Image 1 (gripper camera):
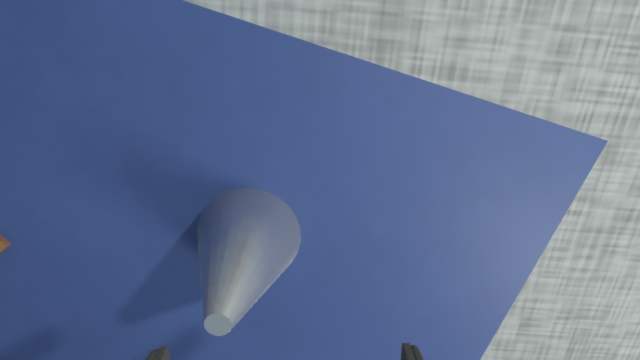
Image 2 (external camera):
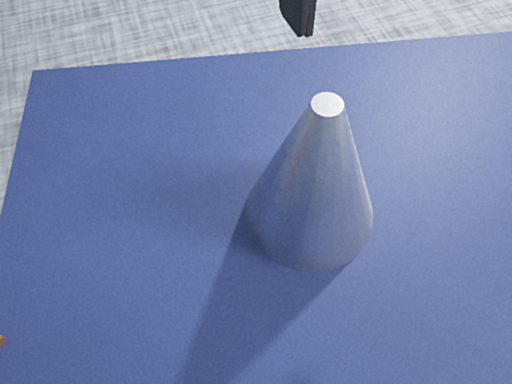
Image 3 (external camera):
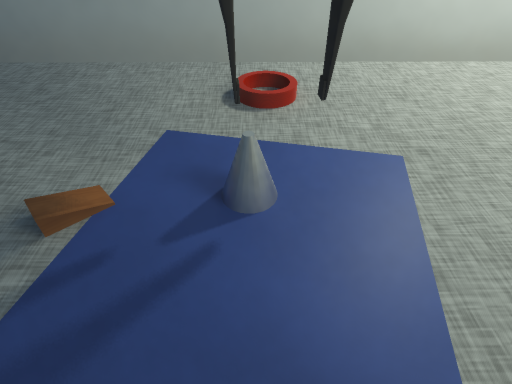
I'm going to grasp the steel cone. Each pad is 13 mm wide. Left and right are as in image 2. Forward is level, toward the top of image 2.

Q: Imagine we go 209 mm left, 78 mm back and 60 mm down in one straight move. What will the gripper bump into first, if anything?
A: Nothing
